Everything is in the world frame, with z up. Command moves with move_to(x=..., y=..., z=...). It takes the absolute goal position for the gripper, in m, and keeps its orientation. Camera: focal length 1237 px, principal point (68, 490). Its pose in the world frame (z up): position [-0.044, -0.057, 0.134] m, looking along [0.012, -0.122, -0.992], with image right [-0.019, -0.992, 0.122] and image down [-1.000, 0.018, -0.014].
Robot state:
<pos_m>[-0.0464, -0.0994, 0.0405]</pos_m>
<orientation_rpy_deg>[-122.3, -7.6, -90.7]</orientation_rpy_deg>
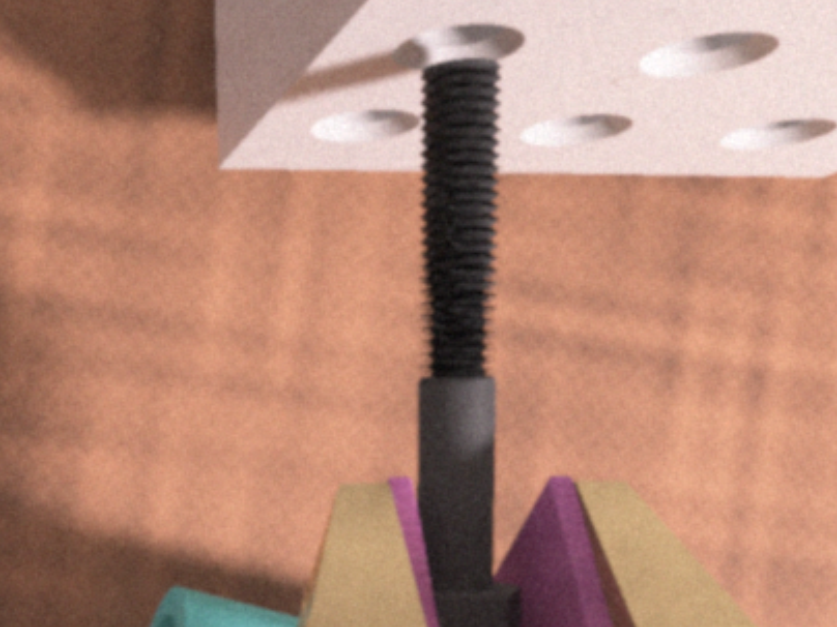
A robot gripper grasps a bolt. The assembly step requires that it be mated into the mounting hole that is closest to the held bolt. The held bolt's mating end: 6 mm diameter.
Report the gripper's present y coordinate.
-0.0994 m
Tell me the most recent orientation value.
[-122.3, -7.6, -90.7]
